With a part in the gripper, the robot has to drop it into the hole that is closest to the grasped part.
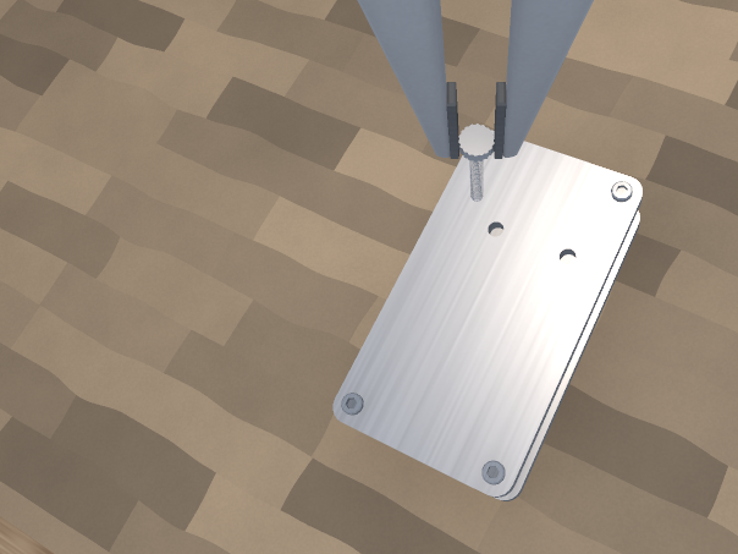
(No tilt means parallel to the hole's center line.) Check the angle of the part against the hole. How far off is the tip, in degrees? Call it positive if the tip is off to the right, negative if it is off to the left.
-8.4°
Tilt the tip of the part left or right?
Right
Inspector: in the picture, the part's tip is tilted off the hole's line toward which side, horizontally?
Left
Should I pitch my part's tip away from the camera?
No.
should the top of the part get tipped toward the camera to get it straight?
no
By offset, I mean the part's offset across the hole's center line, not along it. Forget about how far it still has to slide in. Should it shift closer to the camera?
No
